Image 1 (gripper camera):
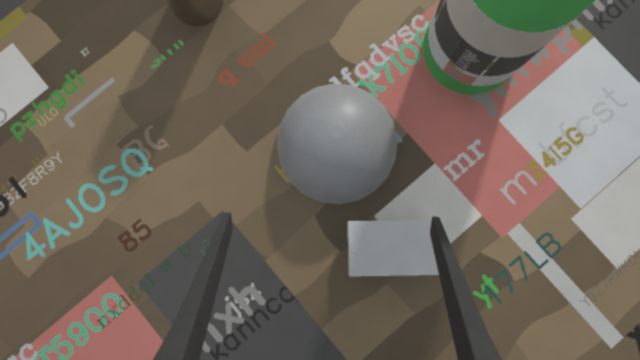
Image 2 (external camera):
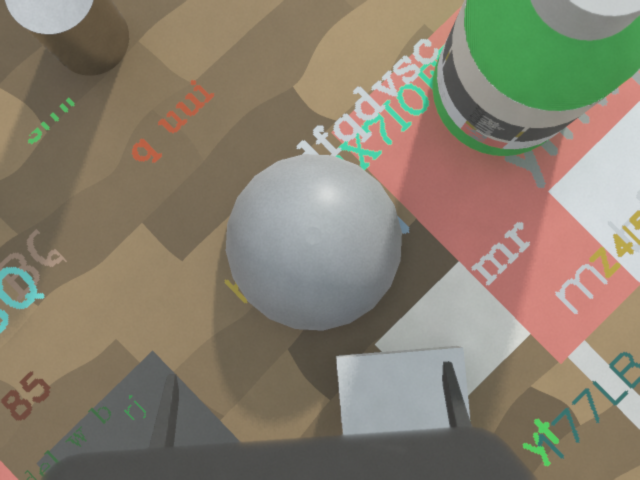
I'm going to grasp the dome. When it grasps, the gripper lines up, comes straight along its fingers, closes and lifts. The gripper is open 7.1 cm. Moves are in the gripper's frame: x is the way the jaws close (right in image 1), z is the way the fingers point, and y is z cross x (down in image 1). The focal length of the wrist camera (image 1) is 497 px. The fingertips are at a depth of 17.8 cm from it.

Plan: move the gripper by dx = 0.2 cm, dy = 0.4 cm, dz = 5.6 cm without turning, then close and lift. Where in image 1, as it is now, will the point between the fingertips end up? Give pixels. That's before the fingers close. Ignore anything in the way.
(335, 152)

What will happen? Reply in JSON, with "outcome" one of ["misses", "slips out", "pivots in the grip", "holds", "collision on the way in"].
{"outcome": "slips out"}
